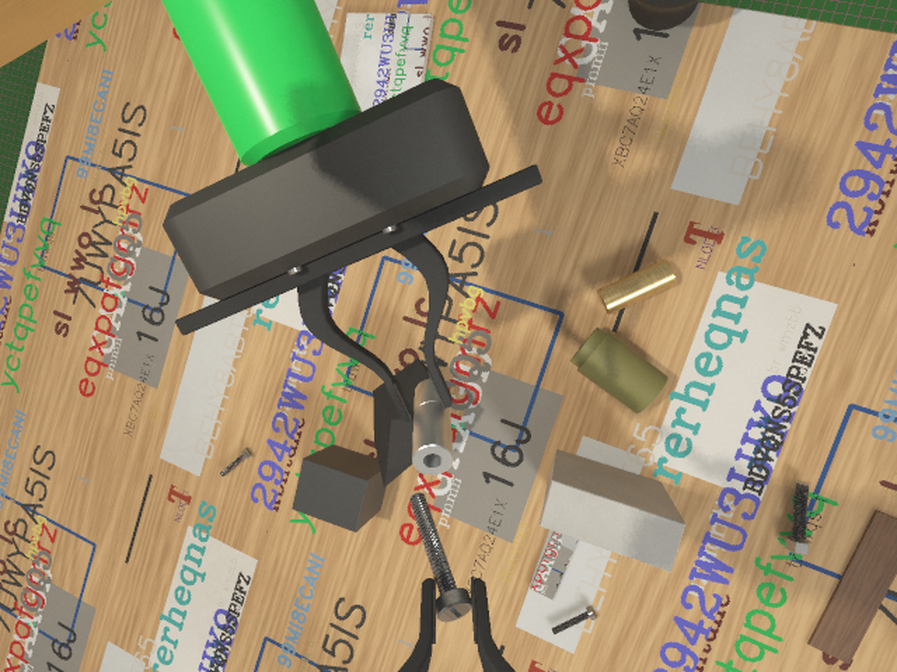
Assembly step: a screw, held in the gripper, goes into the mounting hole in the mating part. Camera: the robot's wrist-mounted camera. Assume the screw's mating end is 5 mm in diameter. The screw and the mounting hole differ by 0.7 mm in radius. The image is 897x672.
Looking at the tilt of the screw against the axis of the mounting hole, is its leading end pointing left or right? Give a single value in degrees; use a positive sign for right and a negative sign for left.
-17
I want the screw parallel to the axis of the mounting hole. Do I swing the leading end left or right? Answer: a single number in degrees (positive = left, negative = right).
-17
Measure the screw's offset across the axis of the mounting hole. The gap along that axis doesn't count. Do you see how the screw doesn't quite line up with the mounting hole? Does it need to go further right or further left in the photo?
It needs to go further right.
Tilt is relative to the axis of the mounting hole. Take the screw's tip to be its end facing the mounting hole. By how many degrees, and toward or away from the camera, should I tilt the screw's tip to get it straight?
7 degrees, away from the camera.
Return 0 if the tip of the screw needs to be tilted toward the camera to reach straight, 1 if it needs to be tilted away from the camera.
1
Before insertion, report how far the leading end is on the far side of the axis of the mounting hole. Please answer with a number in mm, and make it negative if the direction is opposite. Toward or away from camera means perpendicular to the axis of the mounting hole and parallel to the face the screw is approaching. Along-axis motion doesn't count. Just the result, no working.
-2
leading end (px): [417, 497]
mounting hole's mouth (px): [432, 460]
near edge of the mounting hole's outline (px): [432, 453]
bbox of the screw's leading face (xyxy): [409, 492, 424, 502]
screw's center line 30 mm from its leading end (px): [448, 592]
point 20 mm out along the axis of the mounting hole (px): [433, 508]
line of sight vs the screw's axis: 57 degrees
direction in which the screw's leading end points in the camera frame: [-0.32, -0.58, 0.75]
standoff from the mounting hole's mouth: 17 mm
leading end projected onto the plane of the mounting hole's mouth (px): [418, 456]
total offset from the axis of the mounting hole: 5 mm
